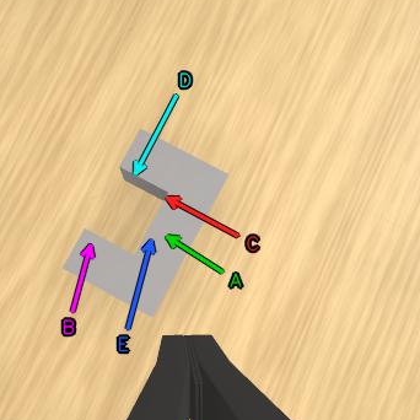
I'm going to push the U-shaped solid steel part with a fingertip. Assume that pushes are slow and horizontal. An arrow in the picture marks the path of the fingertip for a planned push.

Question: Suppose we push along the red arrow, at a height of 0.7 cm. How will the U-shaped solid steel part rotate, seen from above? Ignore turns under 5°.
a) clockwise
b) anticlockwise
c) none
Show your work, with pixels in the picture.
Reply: The push goes from (237, 235) to (168, 198).
In the picture, it goes mostly left.
The center of mass is at (153, 227).
The push's line passes above the center of mass.
Pushing left, above the center of mass, turns it counterclockwise.
Answer: b
